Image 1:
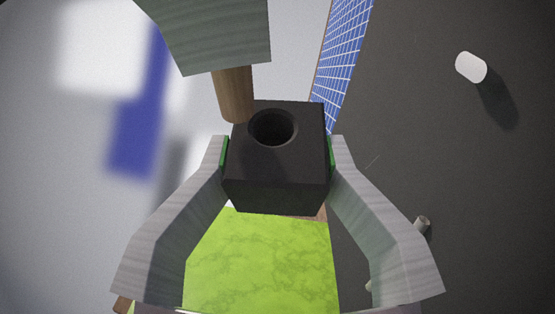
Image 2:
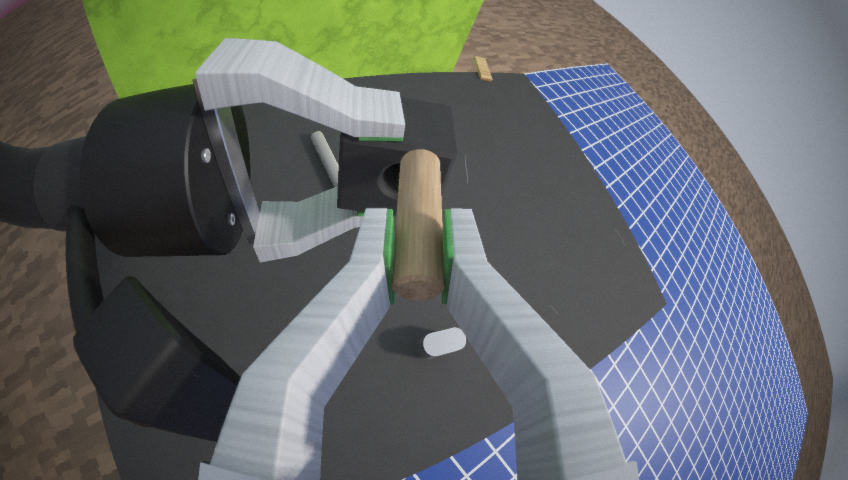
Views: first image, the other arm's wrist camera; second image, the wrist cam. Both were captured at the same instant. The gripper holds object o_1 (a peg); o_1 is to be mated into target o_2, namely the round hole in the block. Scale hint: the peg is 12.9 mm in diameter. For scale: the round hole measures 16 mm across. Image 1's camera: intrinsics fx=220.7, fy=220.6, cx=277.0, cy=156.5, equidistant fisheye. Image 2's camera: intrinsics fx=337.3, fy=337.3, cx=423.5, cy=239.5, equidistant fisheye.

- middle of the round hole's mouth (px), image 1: (272, 126)
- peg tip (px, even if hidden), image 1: (238, 112)
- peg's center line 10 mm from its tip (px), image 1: (235, 93)
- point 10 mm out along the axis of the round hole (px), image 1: (272, 108)
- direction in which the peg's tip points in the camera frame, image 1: [-0.02, 0.51, 0.86]
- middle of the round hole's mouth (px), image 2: (403, 182)
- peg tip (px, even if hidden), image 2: (420, 162)
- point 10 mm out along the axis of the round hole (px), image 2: (402, 202)
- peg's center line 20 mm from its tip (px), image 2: (419, 208)
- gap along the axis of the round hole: 3.5 mm
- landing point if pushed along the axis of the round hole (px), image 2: (420, 155)
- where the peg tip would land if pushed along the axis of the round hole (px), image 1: (239, 118)
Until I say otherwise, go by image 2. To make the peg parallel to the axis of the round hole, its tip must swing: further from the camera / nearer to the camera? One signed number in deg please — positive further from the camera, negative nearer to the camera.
1.7
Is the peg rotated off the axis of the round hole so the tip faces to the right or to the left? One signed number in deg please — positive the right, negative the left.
0.6
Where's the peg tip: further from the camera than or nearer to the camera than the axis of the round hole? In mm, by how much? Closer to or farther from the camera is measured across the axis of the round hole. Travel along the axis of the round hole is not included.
nearer, 12.5 mm
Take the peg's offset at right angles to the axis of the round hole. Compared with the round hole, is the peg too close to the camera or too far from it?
Too close
